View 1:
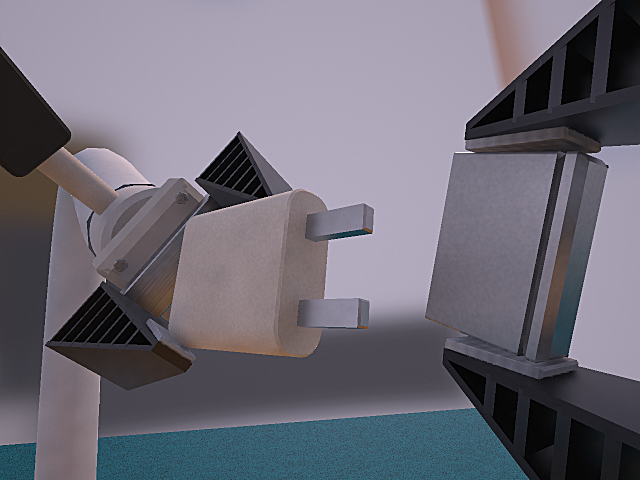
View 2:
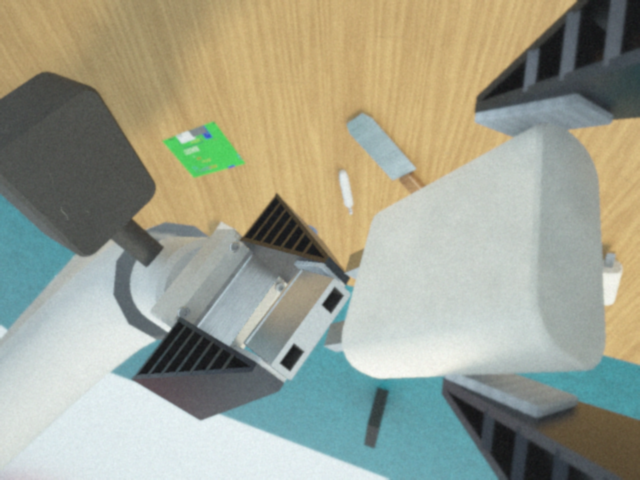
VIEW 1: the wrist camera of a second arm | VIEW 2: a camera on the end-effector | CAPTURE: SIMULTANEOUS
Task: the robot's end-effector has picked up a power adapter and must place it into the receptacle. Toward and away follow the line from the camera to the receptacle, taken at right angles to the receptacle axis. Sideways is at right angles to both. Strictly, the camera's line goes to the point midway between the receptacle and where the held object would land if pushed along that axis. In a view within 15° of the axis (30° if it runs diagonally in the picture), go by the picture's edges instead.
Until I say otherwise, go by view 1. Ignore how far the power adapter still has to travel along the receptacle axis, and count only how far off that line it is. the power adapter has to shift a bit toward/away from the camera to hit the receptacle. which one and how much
away, 6.8 mm
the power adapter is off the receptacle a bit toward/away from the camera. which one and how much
toward, 6.8 mm
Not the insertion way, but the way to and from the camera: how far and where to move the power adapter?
6.8 mm farther from the camera
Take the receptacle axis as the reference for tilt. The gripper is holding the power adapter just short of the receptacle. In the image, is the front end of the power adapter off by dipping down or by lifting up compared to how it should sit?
up
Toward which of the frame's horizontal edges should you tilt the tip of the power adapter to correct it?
Toward the bottom edge
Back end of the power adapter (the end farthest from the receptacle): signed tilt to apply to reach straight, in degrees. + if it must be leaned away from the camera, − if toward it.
12.5°
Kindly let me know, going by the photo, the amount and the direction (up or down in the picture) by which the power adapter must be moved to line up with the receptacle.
Up, 10.0 mm
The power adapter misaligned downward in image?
Yes
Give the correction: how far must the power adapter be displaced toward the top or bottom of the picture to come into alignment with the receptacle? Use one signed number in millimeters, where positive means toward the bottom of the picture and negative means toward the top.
-10.0 mm
